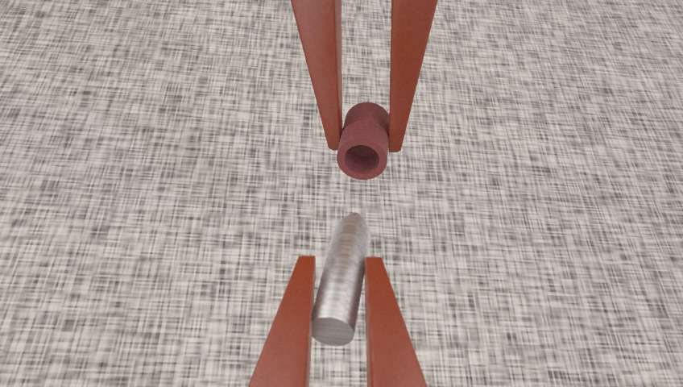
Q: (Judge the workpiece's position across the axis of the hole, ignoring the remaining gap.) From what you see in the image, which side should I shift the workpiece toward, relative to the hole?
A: The left

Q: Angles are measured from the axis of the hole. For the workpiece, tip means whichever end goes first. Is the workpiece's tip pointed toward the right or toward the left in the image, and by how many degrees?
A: Toward the right, 2°

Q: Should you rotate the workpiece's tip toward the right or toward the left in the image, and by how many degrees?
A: Toward the left, 2°

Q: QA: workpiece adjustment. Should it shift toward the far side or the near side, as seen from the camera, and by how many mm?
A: Far side, 1.3 mm

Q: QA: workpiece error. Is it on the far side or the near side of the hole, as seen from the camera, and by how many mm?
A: Near side, 1.3 mm

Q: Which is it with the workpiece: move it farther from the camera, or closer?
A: Move it farther from the camera, 1.3 mm.
